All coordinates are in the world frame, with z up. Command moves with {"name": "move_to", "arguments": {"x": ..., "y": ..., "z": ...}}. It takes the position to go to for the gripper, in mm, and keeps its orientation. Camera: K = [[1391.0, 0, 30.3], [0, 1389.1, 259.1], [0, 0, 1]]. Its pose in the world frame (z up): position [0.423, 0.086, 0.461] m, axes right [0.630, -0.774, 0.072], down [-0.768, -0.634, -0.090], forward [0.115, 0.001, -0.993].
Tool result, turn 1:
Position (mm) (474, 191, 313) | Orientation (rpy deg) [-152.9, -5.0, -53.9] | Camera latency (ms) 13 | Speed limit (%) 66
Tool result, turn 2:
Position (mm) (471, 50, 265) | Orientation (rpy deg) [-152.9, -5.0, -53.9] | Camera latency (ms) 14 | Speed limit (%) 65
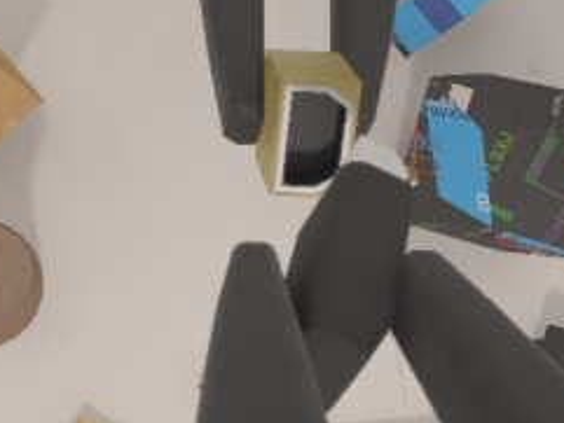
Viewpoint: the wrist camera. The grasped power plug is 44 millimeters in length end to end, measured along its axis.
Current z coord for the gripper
265
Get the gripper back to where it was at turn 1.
{"name": "move_to", "arguments": {"x": 474, "y": 191, "z": 313}}
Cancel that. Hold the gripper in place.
{"name": "move_to", "arguments": {"x": 471, "y": 50, "z": 265}}
